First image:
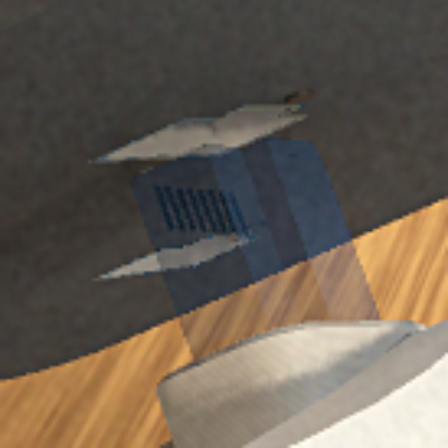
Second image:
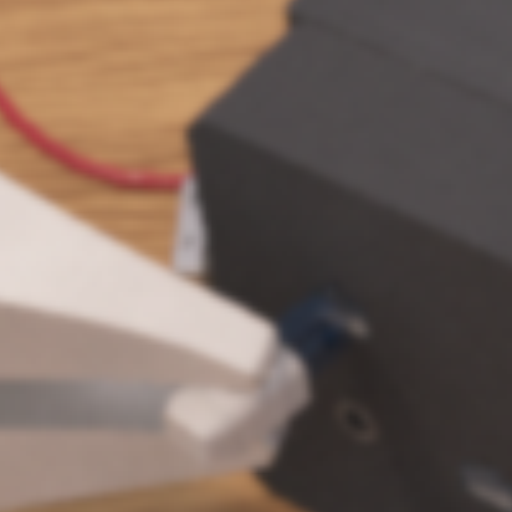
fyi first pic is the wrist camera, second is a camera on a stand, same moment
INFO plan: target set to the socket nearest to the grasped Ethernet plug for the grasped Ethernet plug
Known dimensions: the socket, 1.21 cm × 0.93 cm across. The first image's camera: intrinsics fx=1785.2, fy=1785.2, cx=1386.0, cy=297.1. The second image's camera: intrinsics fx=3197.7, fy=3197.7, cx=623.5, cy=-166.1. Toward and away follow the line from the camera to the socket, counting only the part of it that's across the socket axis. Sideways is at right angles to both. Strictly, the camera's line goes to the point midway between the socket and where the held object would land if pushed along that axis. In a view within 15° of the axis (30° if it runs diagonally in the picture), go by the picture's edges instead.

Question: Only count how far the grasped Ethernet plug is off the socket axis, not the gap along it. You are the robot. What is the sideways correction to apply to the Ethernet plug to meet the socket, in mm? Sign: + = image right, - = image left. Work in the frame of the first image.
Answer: -0.7 mm
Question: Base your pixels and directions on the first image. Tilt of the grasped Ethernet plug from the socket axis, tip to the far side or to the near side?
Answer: far side
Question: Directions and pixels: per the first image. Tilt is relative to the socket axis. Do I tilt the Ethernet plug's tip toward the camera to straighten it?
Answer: Yes.
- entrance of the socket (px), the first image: (203, 137)
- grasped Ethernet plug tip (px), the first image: (228, 166)
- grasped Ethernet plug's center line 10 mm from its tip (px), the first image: (272, 289)
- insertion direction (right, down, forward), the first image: [-0.38, -0.92, -0.08]
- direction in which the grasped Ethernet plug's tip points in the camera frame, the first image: [-0.37, -0.93, 0.05]
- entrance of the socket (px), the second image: (340, 312)
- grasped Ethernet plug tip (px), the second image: (332, 318)
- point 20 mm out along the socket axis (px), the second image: (278, 378)
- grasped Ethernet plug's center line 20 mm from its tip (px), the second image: (260, 378)
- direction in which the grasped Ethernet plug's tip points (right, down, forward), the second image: [0.65, -0.50, 0.57]
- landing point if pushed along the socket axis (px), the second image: (340, 310)
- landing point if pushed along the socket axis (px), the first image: (213, 133)
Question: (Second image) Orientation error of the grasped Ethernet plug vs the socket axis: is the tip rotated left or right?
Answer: right
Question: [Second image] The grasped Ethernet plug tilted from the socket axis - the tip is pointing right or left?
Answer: right
